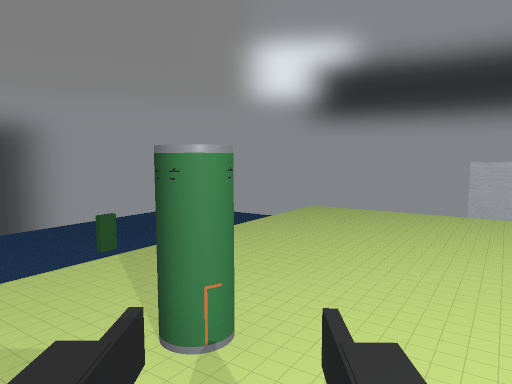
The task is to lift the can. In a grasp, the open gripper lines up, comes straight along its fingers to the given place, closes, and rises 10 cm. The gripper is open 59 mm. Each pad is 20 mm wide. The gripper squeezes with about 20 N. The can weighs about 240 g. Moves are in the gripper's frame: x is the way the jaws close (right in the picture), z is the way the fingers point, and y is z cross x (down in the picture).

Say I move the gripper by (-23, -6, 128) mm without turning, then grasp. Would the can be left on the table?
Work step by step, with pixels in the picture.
Open fingertips: (171, 235) and (258, 235)
Their height above the table: 73 mm
Way in: a finger hits the can at (163, 227).
Answer: Yes.
